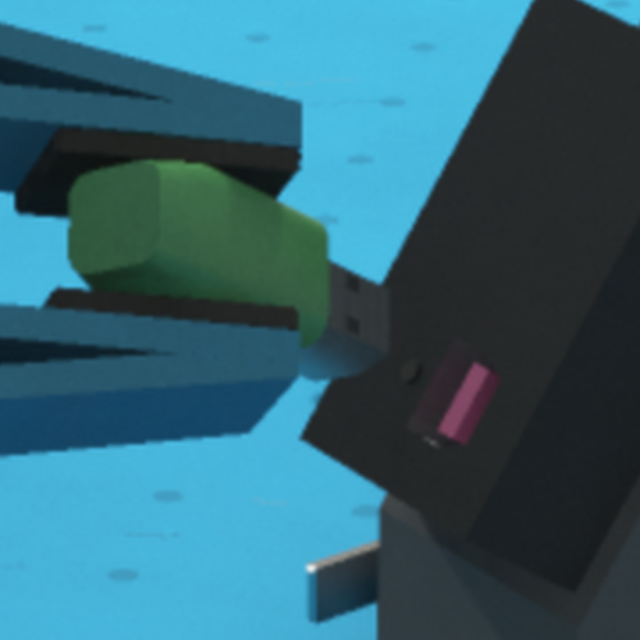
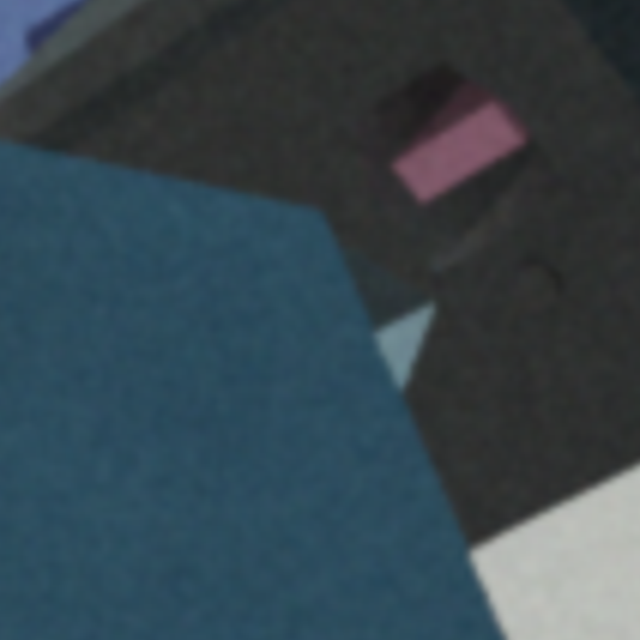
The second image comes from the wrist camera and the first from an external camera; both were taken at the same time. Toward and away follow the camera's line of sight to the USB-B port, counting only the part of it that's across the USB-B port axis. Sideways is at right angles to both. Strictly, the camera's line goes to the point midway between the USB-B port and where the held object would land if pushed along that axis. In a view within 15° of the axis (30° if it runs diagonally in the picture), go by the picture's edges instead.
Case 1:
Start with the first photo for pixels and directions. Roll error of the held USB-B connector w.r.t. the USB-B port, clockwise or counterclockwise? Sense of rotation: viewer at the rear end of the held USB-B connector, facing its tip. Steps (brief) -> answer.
Across its tip, its midline runs from (353, 376) to (354, 283)
Matched to the USB-B port, that would run from (331, 372) to (376, 286)
So it's rolled about 33° counterclockwise
Answer: Counterclockwise
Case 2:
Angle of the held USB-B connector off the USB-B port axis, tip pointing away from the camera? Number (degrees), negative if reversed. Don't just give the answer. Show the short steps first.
If it were straight, the held USB-B connector would be seen about 52° from end-on
It's seen about 37° from end-on
Its rear end leans 52 - 37 = 15° toward the camera, so its tip points away from the camera
Answer: +15
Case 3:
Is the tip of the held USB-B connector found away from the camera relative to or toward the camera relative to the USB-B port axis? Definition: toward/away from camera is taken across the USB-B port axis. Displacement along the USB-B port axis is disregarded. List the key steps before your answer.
The first photo: tip at (353, 329), USB-B port at (456, 397)
The second photo: tip at (341, 333), USB-B port at (449, 162)
Let g be the gap along the axis, d the offset away from the first photo's camera, and s the offset downward in the first photo
s ≈ -1.1 mm
In the first photo it looks 10.2 mm out along the axis: 0.78 g + 0.63 d = 10.2
In the second photo it looks 1.3 mm across the axis (right is positive): 0.98 d + 0.21 s = 1.3
Solving: g = 11.8 mm, d = 1.6 mm
Answer: Away
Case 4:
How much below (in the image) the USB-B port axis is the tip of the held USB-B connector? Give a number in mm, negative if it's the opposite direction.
-1.1
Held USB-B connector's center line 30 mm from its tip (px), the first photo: (146, 232)
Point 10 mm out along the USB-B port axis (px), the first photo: (373, 355)
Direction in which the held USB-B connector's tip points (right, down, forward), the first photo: [0.61, 0.15, 0.78]
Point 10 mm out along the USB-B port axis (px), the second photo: (353, 272)
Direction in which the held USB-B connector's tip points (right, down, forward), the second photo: [0.62, -0.31, 0.72]
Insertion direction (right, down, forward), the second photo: [0.48, -0.53, 0.69]
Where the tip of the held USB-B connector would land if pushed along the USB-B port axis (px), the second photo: (454, 201)
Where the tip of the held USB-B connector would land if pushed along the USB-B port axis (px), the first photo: (452, 379)
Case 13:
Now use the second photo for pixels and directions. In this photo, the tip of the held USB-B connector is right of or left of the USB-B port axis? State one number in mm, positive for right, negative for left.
+1.3
